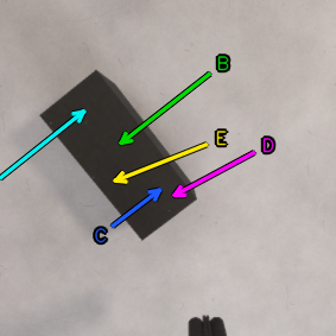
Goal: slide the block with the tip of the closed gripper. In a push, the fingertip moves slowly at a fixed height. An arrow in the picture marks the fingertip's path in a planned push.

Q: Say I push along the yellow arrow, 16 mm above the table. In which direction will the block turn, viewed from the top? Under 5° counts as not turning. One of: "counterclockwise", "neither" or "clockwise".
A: clockwise
